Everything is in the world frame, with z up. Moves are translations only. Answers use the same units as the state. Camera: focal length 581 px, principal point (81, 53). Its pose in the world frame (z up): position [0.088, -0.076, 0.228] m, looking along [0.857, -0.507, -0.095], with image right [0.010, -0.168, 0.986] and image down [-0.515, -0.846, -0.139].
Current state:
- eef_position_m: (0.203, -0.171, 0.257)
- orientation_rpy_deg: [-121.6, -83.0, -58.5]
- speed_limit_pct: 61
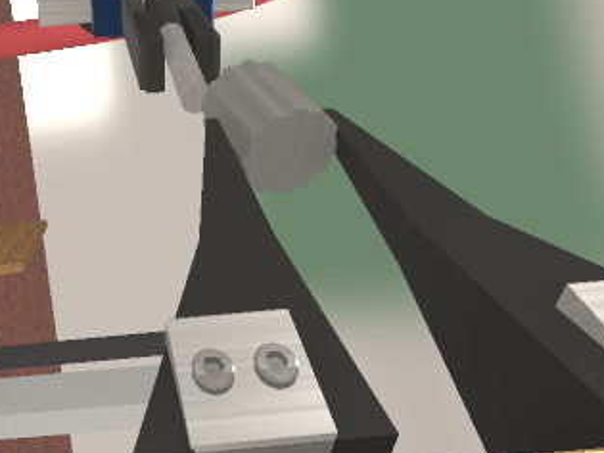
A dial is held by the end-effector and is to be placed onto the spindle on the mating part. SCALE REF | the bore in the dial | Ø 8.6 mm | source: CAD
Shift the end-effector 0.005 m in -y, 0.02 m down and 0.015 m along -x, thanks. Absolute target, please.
(0.188, -0.176, 0.237)
